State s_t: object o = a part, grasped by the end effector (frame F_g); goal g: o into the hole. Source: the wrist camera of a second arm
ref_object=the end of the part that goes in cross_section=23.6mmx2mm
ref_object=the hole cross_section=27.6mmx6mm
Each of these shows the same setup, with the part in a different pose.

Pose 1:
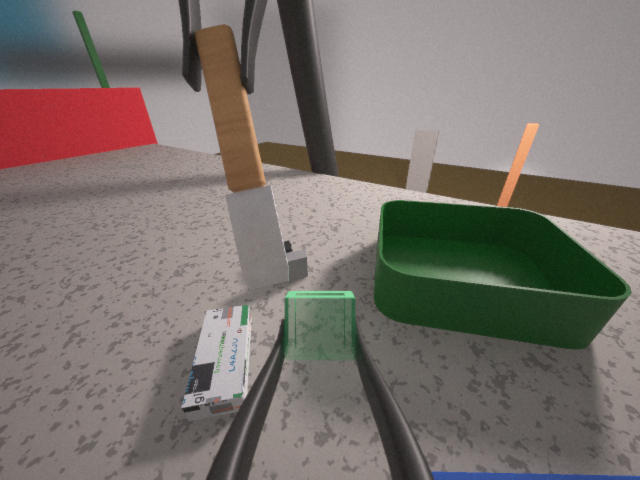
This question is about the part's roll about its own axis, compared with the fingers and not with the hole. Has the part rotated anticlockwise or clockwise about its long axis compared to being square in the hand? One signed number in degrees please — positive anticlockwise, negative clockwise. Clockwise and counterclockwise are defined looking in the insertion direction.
0
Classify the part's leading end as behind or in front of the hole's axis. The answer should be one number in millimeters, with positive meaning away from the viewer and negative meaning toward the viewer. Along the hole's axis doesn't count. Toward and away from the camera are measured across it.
-10.2
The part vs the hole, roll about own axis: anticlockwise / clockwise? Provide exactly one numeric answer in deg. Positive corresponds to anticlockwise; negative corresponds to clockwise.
0

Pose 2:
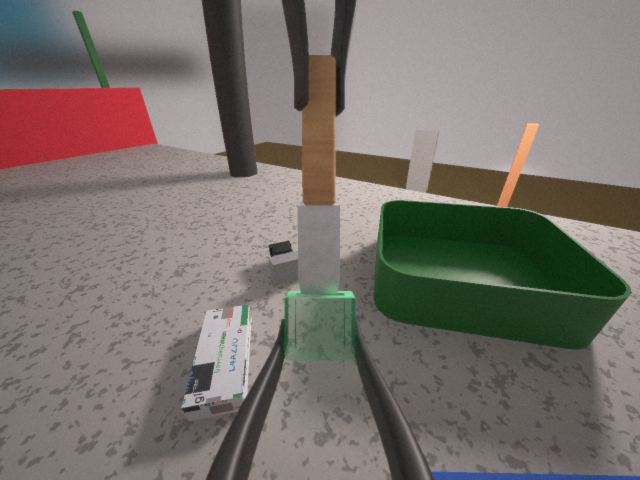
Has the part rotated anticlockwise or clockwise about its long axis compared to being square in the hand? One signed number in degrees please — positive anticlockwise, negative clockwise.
-28
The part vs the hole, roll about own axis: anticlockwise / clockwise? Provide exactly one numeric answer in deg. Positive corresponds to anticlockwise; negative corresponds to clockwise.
0

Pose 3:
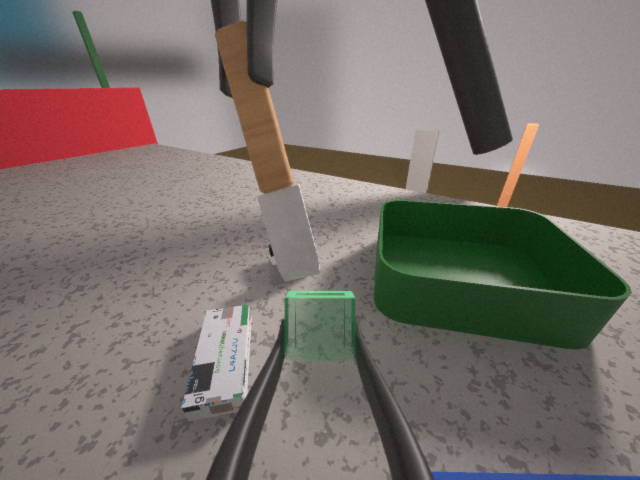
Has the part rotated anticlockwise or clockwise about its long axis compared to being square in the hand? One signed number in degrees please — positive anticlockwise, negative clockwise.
32
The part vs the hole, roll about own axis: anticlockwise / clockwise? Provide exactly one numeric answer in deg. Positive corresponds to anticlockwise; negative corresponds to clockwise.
-7
